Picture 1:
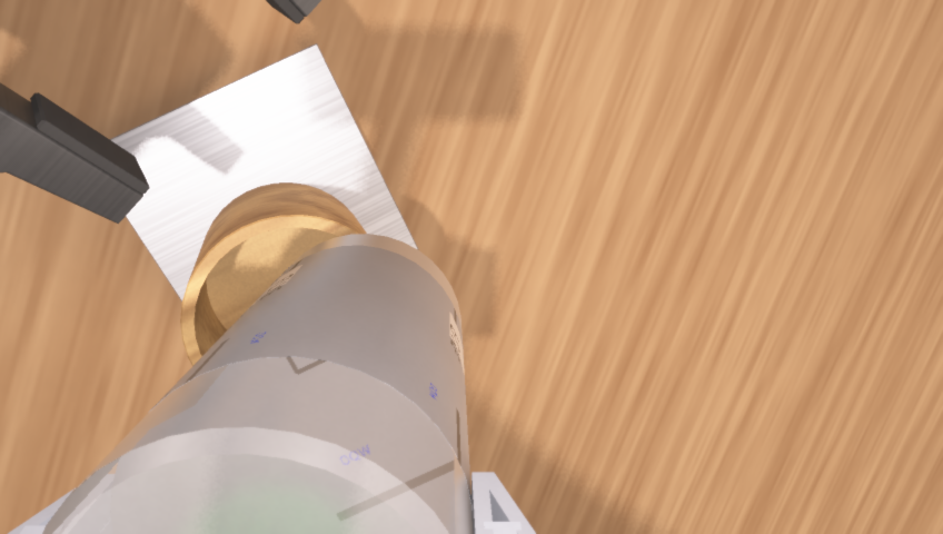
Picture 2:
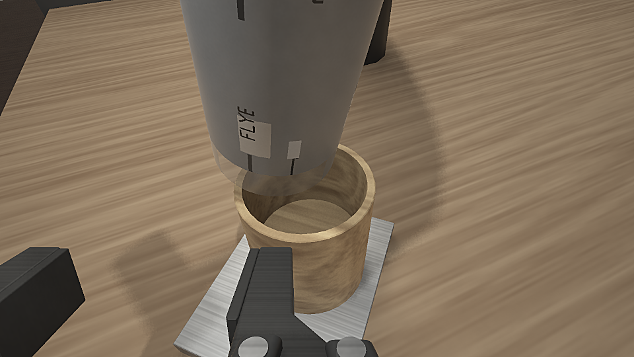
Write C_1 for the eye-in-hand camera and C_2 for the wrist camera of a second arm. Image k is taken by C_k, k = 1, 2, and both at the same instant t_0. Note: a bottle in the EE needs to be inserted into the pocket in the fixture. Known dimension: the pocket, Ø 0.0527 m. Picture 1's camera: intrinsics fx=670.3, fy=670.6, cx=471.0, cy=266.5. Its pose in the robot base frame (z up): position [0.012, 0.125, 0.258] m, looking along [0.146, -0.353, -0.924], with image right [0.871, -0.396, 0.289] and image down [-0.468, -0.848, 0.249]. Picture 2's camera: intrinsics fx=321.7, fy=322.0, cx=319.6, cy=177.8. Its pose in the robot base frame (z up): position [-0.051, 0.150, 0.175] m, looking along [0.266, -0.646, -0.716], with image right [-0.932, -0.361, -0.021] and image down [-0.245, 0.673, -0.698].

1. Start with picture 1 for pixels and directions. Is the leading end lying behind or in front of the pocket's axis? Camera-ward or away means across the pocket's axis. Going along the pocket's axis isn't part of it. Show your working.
Picture 1: leading end at (366, 325), pocket at (296, 321)
Picture 2: leading end at (275, 146), pocket at (304, 181)
Let g be the gap along the axis, d the offset away from picture 1's camera, and s the offset to the right in picture 1
s ≈ 17.6 mm
In picture 1 it looks 4.1 mm out along the axis: 0.33 g + 0.94 d - 0.13 s = 4.1
In picture 2 it looks 16.2 mm out along the axis: 0.69 g + 0.56 d + 0.45 s = 16.2
Solving: g = 9.1 mm, d = 3.6 mm
Answer: Behind

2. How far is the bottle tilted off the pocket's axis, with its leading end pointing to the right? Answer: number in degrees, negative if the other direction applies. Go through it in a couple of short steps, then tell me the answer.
Leading end at (366, 325)
50 mm back along its center line: (336, 407)
If it were straight, that would be at (402, 406)
The difference has a component of 63.2 px to the left
At about 5.09 px/mm, that's 63.2 / 5.09 = 12.4 mm
Its rear end leans asin(12.4 / 50) = 14° that way, so its leading end points to the right
Answer: +14

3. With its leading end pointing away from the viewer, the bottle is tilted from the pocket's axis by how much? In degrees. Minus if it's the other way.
+4
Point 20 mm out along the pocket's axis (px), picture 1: (300, 347)
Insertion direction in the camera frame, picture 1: [-0.29, -0.25, 0.92]
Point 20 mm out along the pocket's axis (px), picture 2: (301, 145)
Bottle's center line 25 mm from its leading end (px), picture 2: (277, 104)
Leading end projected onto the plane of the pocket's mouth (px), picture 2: (277, 161)
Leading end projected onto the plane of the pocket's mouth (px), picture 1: (362, 315)

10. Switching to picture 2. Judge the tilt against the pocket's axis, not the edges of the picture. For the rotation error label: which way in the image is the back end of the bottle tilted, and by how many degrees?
Right, 8°

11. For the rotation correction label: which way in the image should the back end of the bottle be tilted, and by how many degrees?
Left, 8°
